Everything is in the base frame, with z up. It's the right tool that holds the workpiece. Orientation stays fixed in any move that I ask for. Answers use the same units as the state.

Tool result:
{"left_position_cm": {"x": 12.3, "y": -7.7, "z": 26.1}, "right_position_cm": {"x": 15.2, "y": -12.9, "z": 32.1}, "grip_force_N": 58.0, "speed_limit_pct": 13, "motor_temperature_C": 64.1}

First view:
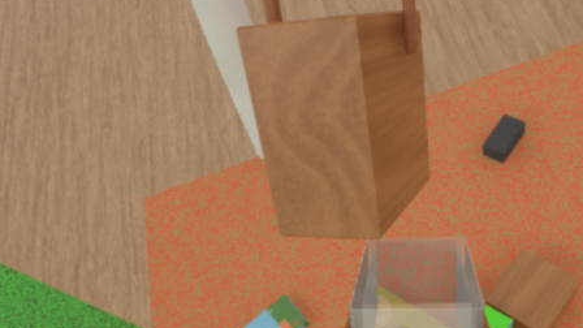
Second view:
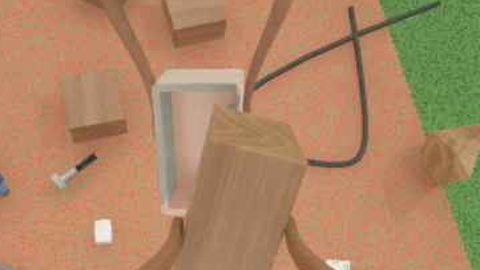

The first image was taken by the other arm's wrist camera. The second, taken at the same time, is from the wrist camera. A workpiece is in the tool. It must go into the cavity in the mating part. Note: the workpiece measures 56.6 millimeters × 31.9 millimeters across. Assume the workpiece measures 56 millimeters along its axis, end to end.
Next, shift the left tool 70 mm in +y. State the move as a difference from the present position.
{"x": 0.0, "y": 7.0, "z": 0.0}
